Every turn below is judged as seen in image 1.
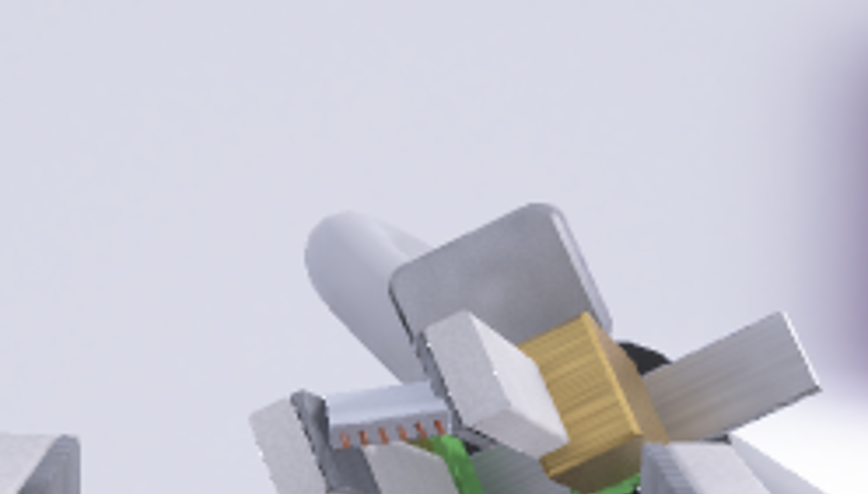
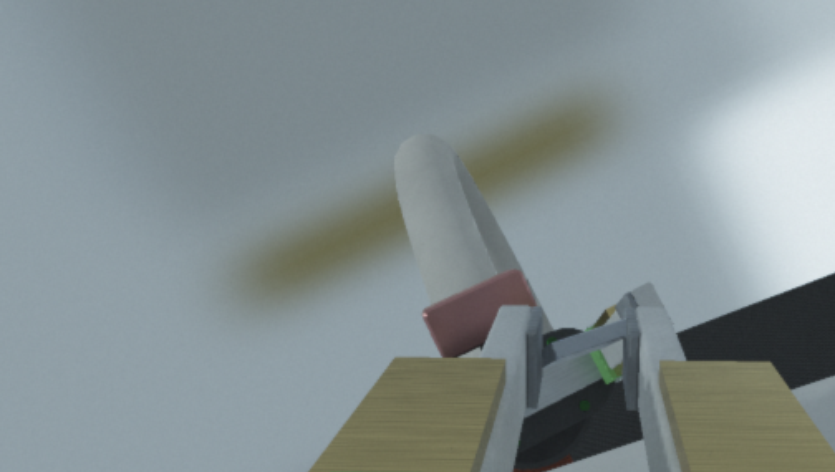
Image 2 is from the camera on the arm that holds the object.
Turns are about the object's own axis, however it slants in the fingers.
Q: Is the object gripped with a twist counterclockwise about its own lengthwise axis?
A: no
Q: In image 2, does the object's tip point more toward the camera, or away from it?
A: away
